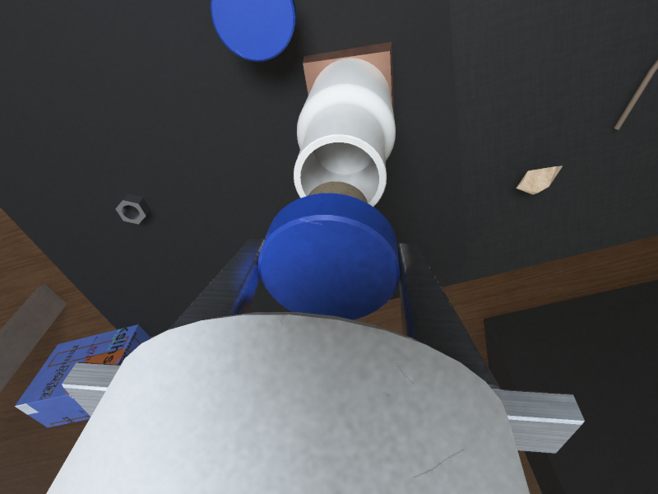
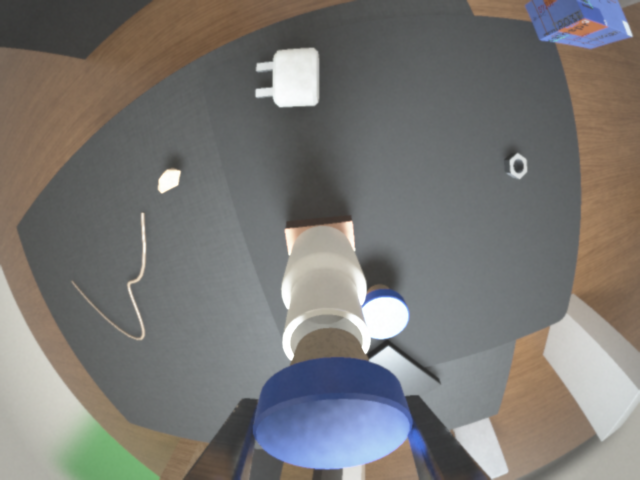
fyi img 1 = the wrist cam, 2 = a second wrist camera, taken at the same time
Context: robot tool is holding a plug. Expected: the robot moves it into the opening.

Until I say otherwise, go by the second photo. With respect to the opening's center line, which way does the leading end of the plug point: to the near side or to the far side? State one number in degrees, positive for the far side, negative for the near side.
0.0
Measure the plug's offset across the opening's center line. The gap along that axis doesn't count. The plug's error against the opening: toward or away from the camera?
Toward
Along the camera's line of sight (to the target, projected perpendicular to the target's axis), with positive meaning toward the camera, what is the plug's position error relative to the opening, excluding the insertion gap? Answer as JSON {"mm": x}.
{"mm": 6.0}
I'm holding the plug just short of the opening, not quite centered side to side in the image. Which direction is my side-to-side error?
Rightward.
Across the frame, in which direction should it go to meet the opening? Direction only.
left
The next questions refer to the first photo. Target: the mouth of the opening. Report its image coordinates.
[339, 180]
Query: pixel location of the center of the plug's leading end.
[336, 210]
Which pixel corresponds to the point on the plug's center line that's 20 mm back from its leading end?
[332, 242]
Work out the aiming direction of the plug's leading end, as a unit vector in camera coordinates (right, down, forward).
[0.09, -0.61, 0.79]
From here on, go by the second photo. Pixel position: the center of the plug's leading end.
[328, 353]
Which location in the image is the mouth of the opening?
[326, 344]
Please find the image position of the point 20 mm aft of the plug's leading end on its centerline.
[331, 395]
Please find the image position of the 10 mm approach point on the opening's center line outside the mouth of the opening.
[327, 360]
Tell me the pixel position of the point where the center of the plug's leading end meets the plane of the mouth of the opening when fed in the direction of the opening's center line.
[327, 333]
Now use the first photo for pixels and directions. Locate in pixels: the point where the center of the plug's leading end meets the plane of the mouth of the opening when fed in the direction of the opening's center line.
[338, 193]
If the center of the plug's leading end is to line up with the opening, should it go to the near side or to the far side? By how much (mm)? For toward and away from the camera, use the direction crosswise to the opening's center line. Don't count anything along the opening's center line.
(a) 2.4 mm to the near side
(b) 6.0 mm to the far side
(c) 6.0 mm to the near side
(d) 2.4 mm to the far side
c
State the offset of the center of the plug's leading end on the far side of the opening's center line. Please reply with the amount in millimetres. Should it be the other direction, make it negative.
6.0
